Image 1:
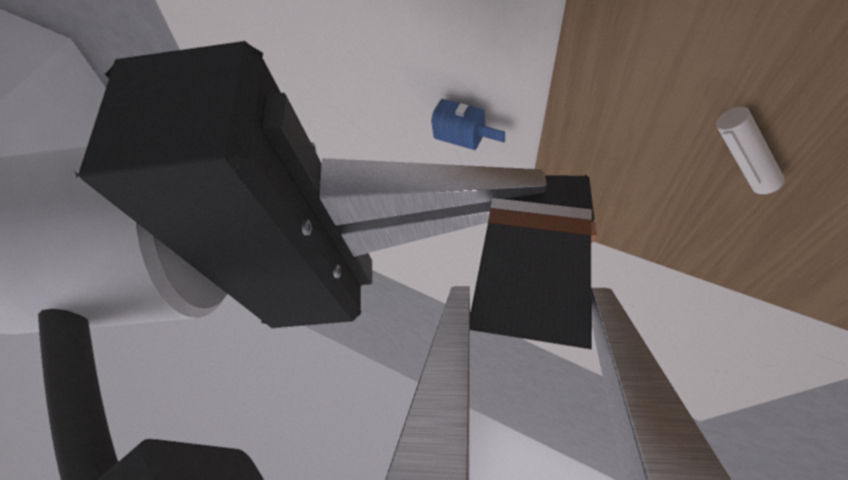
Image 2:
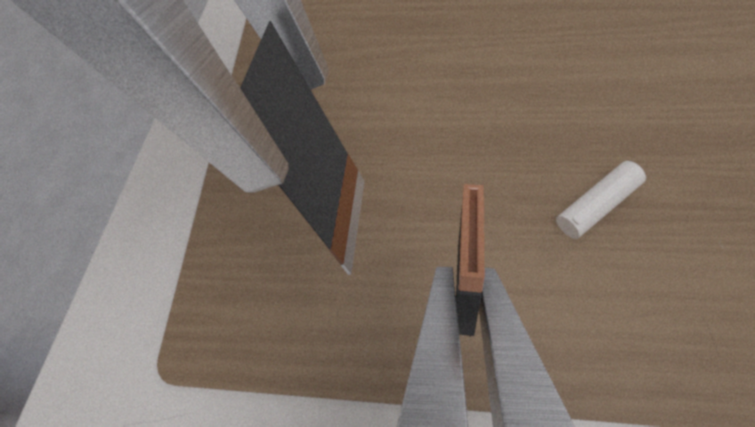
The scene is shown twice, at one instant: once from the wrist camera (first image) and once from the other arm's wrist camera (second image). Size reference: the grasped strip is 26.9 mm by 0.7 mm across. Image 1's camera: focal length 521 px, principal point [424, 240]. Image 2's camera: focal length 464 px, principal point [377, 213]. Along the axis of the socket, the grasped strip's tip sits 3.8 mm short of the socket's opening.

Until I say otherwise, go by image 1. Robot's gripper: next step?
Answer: Swing the grasped strip's tail end 6° right and 18° farther from the camera, pivoting on its tip. Roll it 2° clockwise, as seen from its tail end. Shift the grasped strip 1 mm right and 28 mm farther from the camera. Then slide it straight in.
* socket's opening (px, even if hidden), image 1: [546, 238]
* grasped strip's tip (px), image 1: [540, 204]
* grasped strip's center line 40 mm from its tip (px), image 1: [529, 321]
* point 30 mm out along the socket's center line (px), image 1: [552, 327]
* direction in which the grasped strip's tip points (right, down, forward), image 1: [0.22, -0.70, 0.68]
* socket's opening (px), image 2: [473, 226]
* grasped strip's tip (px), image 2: [356, 224]
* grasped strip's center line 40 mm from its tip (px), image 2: [266, 88]
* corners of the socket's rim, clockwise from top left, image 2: [469, 188], [477, 188], [477, 271], [468, 271]
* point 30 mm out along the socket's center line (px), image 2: [487, 116]
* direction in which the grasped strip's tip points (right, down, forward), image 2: [0.35, 0.60, 0.72]
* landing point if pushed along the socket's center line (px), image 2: [358, 235]
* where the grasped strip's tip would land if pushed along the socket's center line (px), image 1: [540, 193]
